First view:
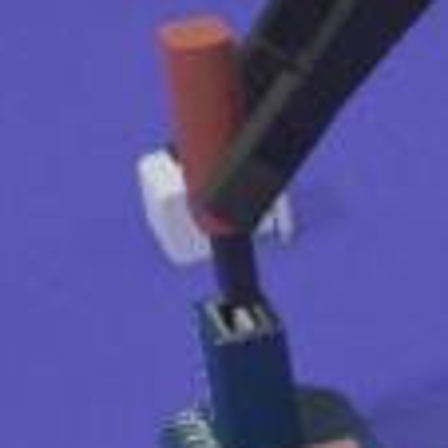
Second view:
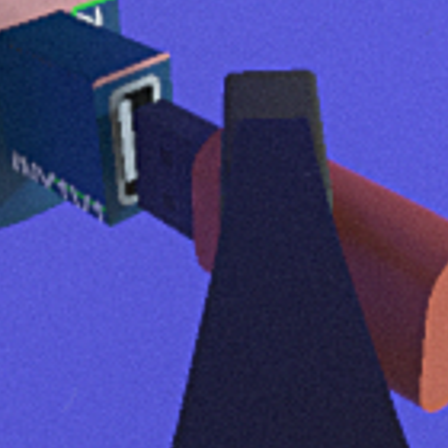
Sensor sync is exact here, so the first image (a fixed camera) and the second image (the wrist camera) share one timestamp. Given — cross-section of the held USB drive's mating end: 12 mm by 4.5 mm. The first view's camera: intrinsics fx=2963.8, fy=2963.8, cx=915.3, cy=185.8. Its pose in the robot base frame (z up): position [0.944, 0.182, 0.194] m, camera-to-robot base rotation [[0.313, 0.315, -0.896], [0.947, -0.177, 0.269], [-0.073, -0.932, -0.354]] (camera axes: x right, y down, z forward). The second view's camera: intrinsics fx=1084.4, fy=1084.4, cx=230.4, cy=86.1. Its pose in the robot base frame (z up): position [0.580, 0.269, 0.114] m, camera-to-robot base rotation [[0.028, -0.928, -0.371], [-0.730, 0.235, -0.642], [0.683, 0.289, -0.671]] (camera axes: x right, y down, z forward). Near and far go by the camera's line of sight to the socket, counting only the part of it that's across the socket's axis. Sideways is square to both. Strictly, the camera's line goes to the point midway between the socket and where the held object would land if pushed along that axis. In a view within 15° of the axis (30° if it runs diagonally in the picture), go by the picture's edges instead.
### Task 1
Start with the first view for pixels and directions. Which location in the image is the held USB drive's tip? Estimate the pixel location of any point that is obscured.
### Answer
[240, 296]
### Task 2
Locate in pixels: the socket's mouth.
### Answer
[237, 315]
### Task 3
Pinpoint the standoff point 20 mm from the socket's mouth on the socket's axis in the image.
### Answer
[216, 187]
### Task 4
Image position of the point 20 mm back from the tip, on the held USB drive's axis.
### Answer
[217, 166]
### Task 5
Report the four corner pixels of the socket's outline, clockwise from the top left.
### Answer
[212, 304], [246, 297], [263, 325], [229, 333]
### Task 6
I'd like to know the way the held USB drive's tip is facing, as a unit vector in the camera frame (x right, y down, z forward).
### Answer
[0.09, 0.94, 0.32]
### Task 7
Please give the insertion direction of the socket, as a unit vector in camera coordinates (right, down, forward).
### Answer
[0.07, 0.93, 0.35]
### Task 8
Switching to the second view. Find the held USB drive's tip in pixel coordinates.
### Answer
[149, 152]
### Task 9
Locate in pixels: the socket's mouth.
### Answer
[138, 141]
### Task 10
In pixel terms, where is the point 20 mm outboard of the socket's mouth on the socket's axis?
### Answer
[268, 207]
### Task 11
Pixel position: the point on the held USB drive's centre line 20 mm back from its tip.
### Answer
[283, 228]
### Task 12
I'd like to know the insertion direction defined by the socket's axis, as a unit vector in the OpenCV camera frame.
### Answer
[-0.68, -0.29, 0.67]
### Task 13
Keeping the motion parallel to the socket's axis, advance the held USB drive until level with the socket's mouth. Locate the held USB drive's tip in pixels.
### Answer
[133, 143]
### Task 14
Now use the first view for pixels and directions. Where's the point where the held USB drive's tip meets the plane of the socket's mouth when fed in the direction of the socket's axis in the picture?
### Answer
[243, 313]
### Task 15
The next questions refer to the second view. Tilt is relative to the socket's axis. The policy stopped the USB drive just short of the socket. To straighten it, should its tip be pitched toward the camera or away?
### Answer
Its tip should be pitched away from the camera.
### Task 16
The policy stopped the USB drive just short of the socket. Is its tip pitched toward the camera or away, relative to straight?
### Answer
Its tip is pitched toward the camera.
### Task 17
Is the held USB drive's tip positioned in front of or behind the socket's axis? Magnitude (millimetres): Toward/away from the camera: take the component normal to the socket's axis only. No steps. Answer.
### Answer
1 mm in front
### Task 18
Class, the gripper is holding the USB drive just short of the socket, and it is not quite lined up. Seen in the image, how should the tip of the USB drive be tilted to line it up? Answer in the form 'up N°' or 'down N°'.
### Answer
down 2°
